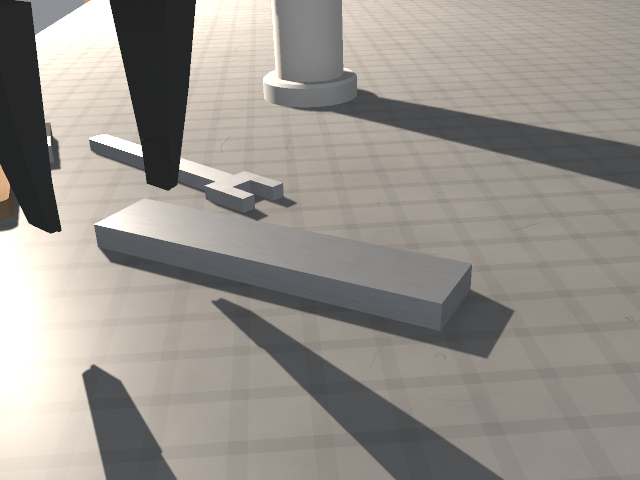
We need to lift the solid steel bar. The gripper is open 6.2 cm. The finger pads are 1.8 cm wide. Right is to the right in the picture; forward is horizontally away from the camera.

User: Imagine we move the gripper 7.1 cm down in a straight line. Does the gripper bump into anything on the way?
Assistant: Yes
